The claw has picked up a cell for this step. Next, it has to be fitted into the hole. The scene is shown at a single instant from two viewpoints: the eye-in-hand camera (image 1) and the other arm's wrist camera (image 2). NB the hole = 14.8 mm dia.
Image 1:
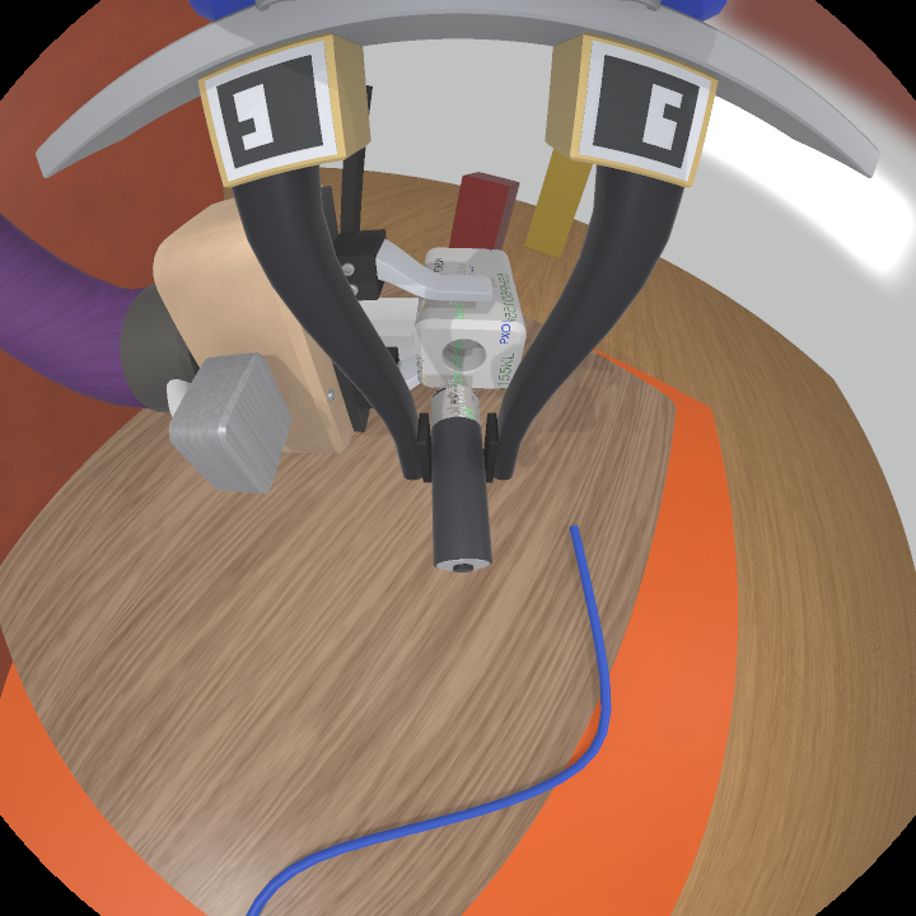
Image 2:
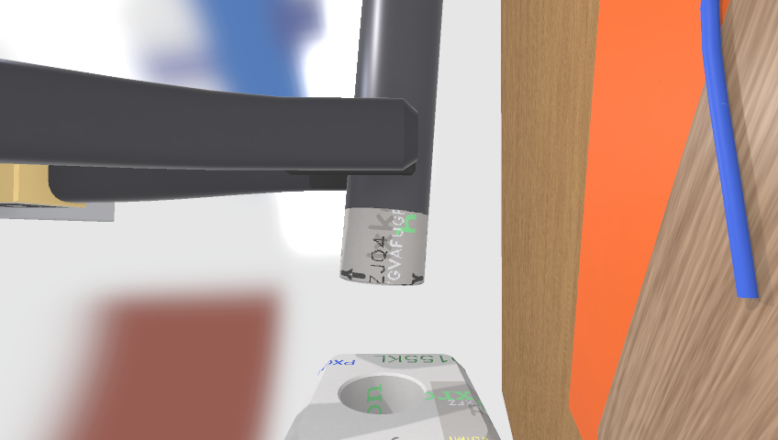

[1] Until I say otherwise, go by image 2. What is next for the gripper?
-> Tilt the cell's back end 4 degrees left and 2 degrees toward the camera, pivoting on its tip. Move the cell 3 mm away from the camera. Then push it straight in.
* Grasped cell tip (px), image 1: [454, 399]
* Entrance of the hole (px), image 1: [463, 356]
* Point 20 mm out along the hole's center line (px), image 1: [464, 400]
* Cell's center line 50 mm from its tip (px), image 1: [463, 565]
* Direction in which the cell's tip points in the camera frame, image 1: [-0.04, -0.88, 0.48]
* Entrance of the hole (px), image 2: [382, 390]
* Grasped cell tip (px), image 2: [381, 280]
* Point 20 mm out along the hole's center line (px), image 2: [382, 277]
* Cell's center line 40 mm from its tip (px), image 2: [398, 53]
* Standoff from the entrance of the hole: 20 mm
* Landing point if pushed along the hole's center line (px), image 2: [381, 398]
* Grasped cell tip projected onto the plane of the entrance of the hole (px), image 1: [455, 356]
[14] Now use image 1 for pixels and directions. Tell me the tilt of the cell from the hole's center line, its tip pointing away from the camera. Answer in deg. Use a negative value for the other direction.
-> -4
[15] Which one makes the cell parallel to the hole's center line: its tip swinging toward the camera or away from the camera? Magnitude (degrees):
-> Away, 4 degrees
